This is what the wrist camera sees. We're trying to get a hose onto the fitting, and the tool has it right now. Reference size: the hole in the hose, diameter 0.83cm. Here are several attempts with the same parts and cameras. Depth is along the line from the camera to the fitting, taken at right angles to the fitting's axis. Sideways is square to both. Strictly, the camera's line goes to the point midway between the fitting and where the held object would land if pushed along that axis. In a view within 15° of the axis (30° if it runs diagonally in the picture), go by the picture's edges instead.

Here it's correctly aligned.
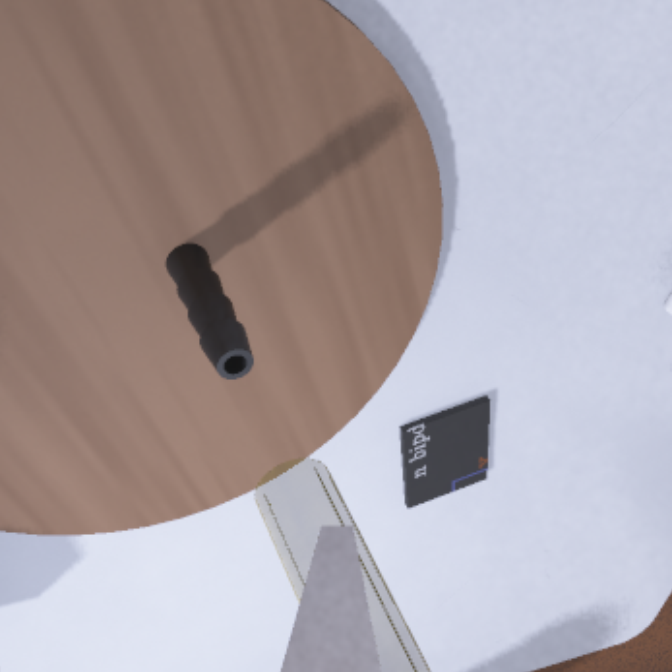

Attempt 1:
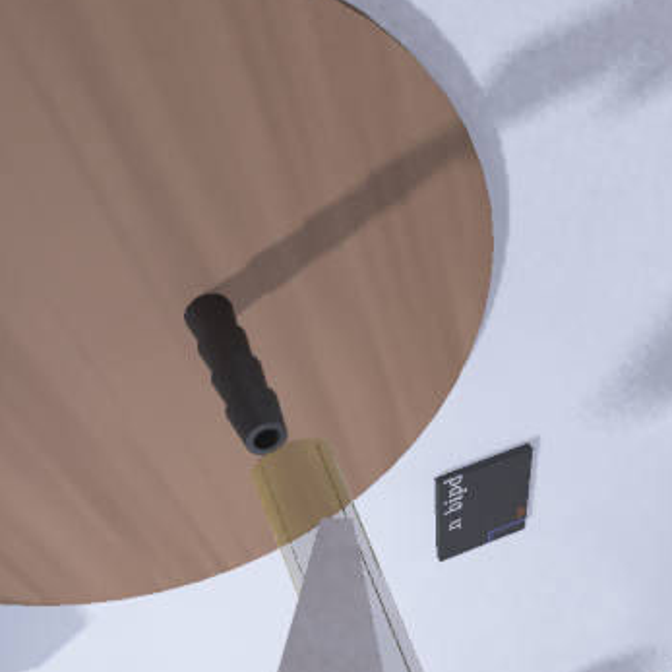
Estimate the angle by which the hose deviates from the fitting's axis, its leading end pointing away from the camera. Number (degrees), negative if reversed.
-17
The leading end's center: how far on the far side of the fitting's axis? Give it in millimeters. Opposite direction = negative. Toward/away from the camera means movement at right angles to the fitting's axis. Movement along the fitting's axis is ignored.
0
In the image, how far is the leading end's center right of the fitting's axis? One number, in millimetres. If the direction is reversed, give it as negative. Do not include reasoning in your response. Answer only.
2
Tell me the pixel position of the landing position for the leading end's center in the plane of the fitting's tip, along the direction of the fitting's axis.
[279, 435]
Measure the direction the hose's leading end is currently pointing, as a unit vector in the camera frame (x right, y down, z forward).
[-0.37, -0.86, 0.35]

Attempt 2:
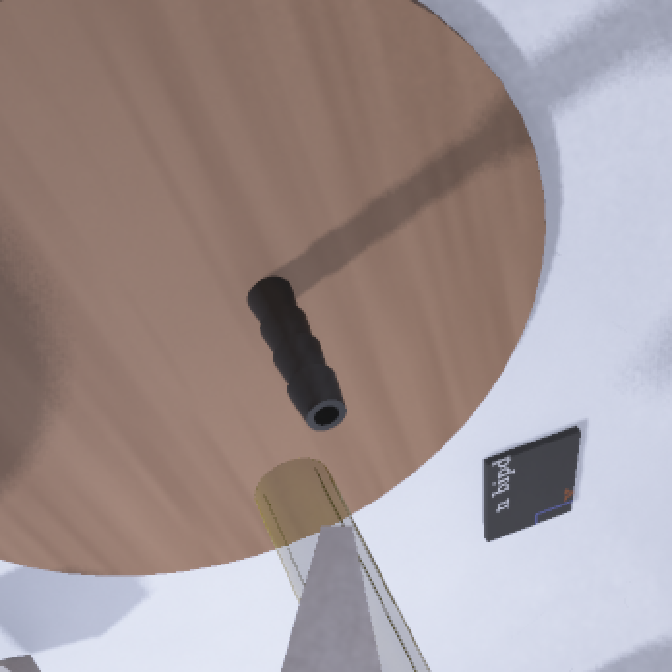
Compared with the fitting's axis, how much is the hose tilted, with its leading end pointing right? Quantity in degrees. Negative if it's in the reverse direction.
-2
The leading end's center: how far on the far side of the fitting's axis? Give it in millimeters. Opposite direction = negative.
2
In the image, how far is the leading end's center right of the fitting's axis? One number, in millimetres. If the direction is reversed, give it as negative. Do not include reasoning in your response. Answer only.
-9
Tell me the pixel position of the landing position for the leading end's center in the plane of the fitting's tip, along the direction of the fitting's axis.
[277, 449]
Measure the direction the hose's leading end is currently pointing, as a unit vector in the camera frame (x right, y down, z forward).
[-0.38, -0.70, 0.61]

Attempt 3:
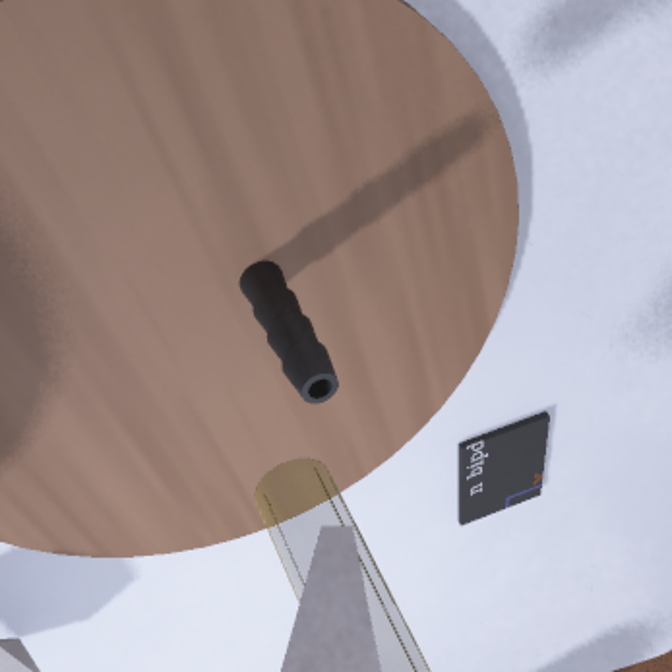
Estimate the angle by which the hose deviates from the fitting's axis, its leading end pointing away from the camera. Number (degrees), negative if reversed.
0
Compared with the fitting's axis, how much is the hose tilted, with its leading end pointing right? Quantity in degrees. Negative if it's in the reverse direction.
0
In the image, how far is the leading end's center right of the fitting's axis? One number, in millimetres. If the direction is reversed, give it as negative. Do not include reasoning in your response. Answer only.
-10
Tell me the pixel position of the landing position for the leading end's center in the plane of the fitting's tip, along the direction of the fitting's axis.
[257, 412]
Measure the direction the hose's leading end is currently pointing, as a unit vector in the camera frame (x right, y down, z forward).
[-0.38, -0.70, 0.61]

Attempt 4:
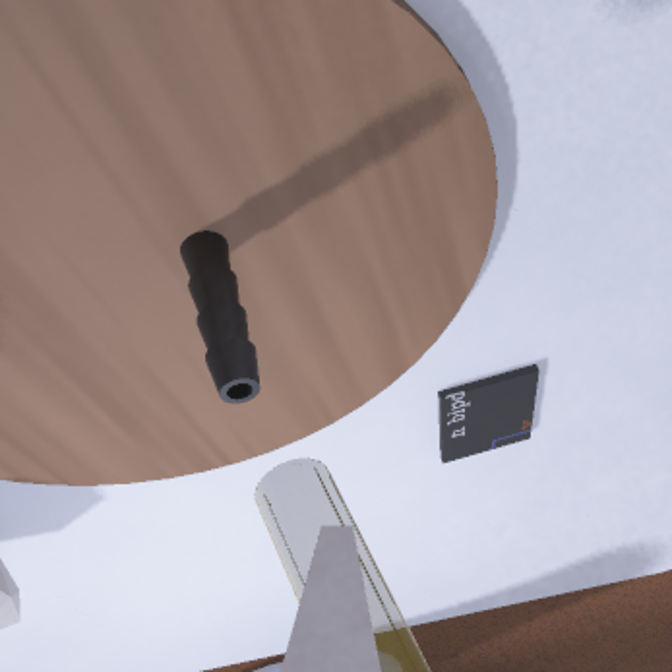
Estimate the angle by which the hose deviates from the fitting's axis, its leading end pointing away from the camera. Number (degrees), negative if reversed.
10
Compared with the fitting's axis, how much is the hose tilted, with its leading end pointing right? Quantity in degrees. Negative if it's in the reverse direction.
-8
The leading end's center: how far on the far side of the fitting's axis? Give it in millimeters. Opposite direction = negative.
2
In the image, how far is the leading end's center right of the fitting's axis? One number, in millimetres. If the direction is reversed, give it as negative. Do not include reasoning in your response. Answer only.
4
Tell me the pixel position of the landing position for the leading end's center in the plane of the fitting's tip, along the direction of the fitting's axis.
[267, 393]
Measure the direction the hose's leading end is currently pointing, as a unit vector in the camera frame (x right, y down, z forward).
[-0.38, -0.70, 0.61]

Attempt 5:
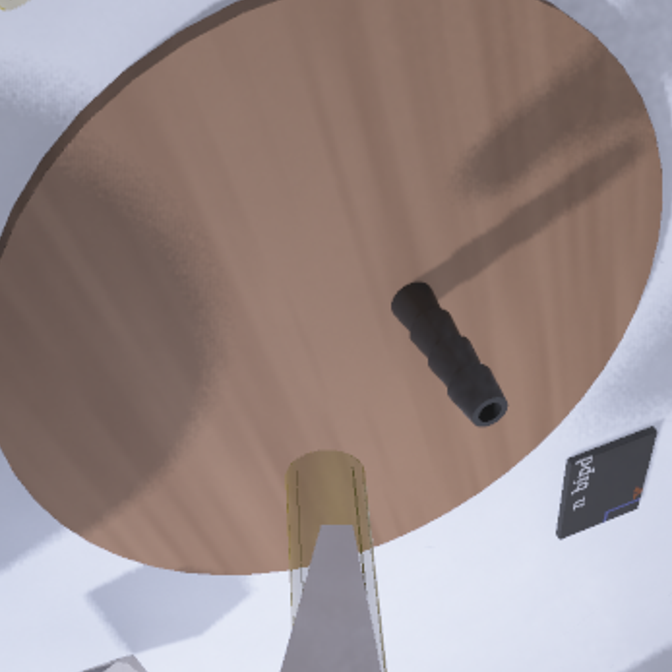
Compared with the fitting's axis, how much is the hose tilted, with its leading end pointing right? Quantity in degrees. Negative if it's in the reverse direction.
17
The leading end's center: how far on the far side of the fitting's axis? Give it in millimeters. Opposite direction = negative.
-12
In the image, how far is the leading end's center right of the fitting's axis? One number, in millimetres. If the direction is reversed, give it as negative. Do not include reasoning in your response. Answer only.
-26
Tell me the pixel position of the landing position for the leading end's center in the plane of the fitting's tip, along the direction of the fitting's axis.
[317, 458]
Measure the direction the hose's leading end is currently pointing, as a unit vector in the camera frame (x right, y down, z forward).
[-0.09, -0.77, 0.63]

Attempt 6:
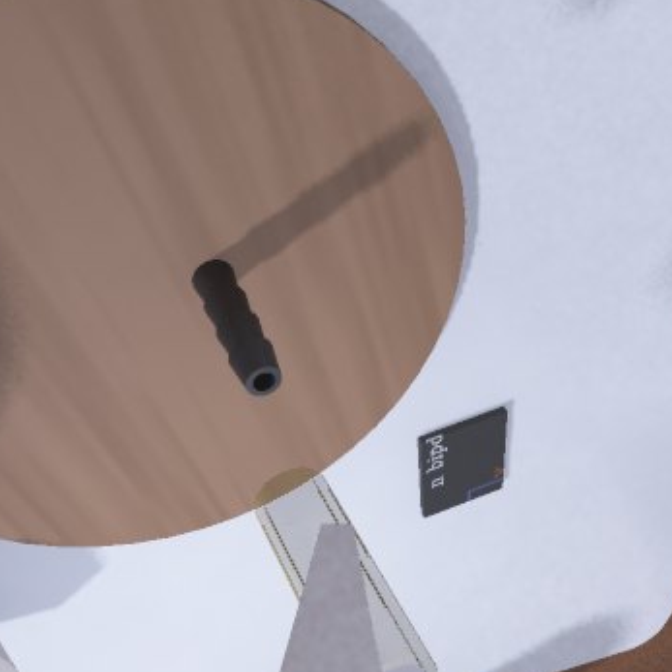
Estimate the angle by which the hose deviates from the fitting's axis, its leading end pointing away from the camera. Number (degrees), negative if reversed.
7
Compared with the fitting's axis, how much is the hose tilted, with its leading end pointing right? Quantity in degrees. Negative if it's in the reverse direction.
-3
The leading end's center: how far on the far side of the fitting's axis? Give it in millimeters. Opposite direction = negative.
-1
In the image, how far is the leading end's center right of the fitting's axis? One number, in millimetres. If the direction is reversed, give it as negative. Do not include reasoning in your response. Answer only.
-4
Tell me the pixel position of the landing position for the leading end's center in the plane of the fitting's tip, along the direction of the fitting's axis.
[240, 388]
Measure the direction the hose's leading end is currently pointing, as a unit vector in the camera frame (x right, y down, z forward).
[-0.40, -0.61, 0.69]

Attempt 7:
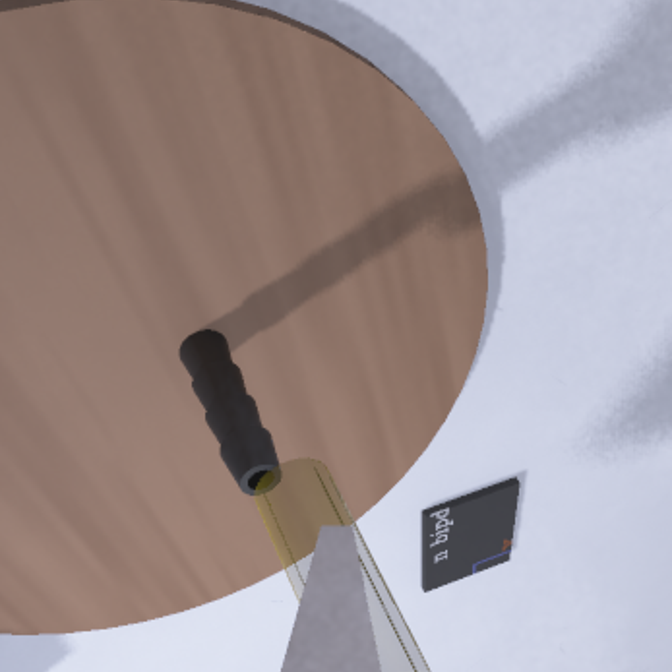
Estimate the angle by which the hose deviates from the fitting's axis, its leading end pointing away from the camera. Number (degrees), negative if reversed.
0
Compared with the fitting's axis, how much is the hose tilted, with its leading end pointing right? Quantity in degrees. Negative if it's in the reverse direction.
0
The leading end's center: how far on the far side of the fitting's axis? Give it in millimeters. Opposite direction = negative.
4
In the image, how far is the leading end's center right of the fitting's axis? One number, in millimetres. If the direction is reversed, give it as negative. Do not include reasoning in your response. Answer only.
4
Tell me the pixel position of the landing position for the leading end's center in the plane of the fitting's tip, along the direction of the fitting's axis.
[291, 484]
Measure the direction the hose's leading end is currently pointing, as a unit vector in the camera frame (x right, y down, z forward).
[-0.38, -0.70, 0.61]
